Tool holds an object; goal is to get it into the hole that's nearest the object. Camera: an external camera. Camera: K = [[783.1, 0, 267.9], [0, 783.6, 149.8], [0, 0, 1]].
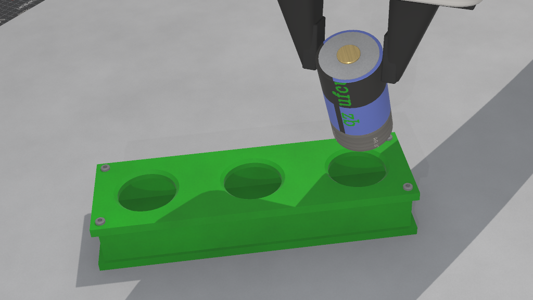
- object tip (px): (362, 126)
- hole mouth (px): (357, 166)
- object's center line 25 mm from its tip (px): (357, 99)
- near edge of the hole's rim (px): (356, 184)
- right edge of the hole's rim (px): (386, 167)
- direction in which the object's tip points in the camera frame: [0.21, 0.54, 0.82]
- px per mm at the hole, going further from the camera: 1.1
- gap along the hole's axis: 31 mm
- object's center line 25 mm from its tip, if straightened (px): (363, 87)
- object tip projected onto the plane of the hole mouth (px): (361, 171)

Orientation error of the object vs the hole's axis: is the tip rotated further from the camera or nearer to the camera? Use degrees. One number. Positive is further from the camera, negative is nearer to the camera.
20

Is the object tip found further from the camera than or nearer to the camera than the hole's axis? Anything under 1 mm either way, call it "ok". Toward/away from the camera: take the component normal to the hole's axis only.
nearer

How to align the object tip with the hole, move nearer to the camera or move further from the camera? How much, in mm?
4 mm further

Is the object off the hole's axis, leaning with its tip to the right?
yes
